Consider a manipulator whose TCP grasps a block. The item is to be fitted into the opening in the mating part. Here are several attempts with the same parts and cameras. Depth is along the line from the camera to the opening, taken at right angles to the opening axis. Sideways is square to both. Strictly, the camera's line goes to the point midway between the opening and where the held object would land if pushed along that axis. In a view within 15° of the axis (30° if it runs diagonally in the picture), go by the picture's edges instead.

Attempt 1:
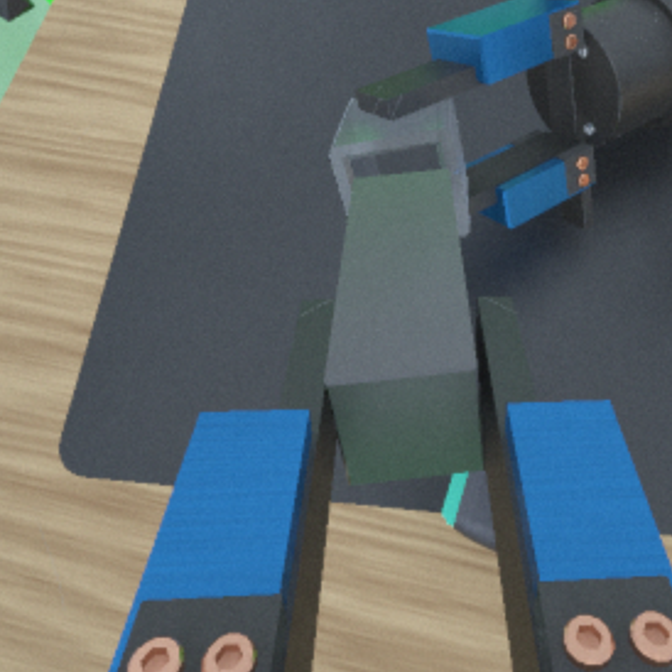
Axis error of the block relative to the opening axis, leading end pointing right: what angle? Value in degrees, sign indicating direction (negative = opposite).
-3
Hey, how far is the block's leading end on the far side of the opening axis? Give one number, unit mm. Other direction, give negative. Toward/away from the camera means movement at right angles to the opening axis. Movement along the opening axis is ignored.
-4.4

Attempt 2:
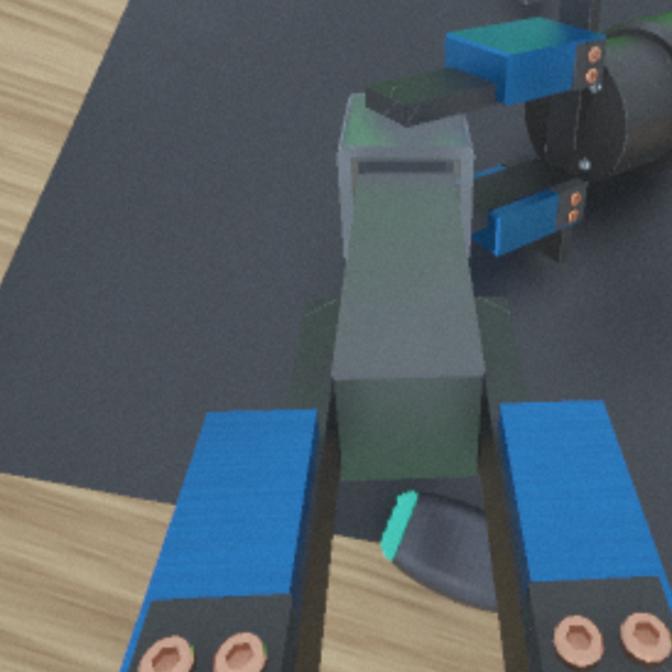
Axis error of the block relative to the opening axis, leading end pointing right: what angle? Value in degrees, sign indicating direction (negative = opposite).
0
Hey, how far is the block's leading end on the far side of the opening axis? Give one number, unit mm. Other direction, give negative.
0.0

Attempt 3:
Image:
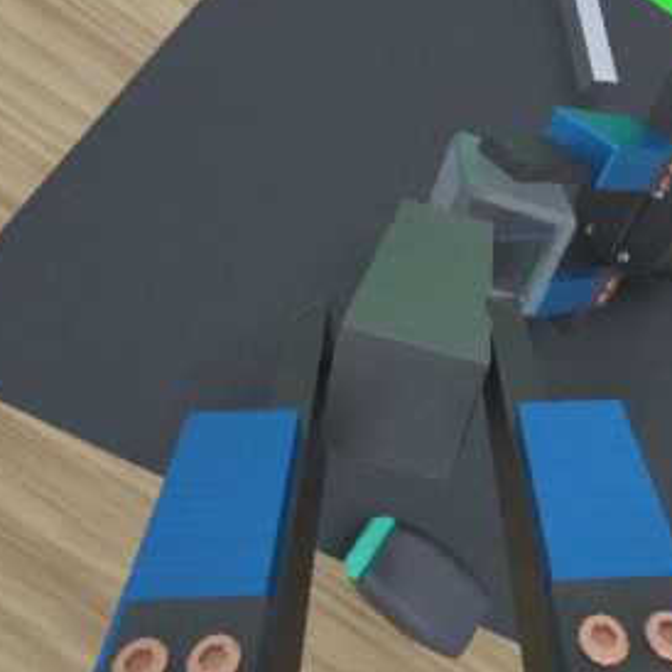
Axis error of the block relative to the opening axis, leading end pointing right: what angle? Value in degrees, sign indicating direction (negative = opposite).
4
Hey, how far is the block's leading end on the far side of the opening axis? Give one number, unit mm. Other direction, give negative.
-8.7

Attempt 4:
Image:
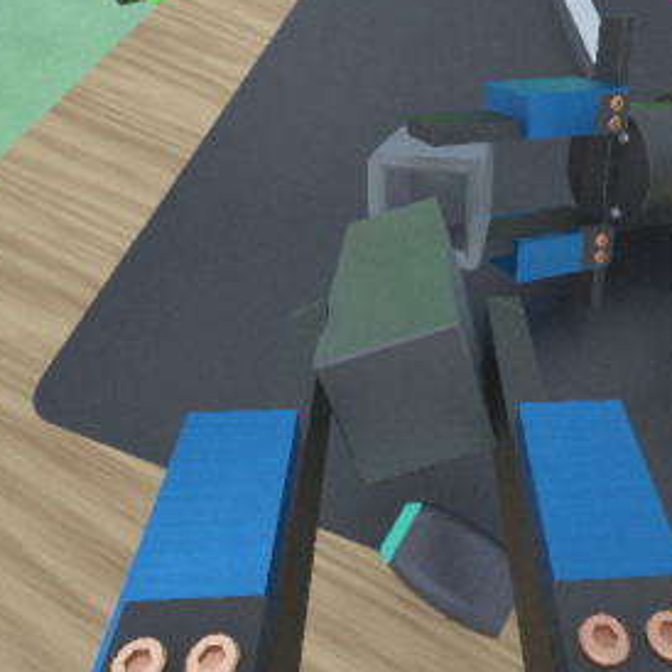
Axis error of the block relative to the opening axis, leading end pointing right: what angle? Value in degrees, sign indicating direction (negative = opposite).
-10
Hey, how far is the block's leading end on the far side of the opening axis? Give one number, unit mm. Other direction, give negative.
1.9

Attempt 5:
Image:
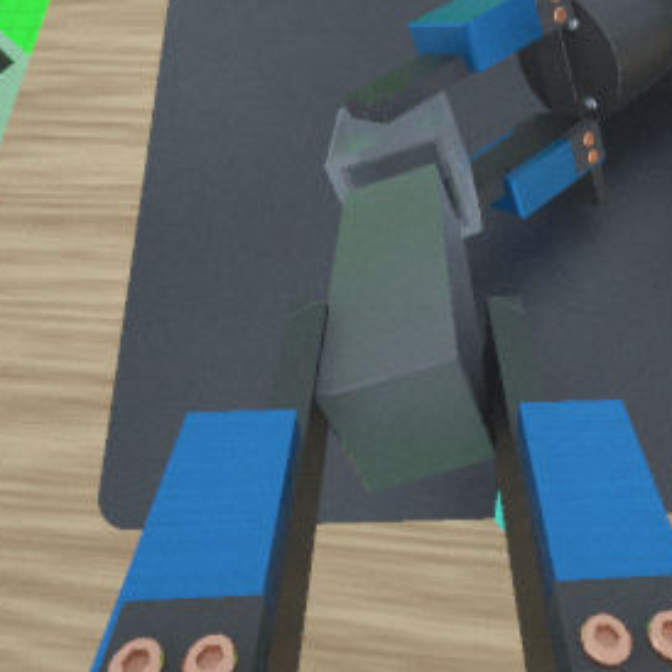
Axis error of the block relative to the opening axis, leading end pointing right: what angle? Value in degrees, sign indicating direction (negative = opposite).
0
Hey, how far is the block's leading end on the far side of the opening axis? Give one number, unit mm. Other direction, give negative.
-0.2

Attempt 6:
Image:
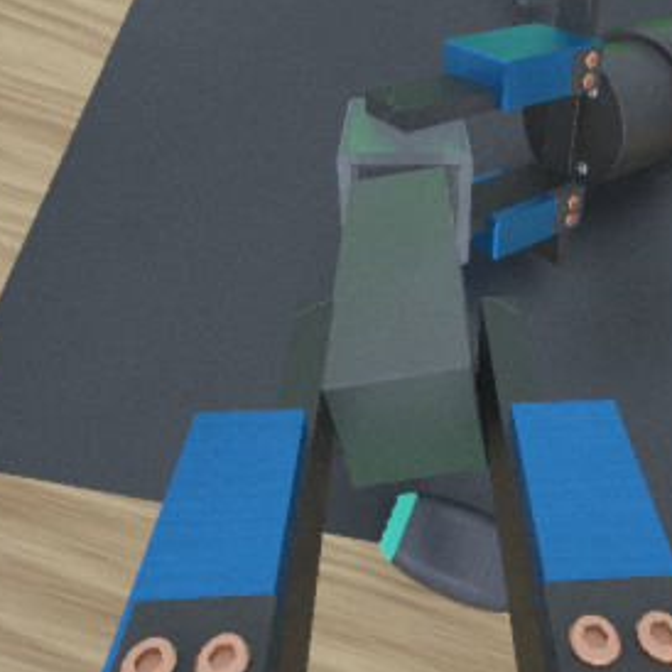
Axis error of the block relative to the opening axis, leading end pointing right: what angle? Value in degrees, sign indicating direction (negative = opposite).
0
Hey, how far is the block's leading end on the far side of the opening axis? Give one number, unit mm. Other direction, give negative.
-2.7
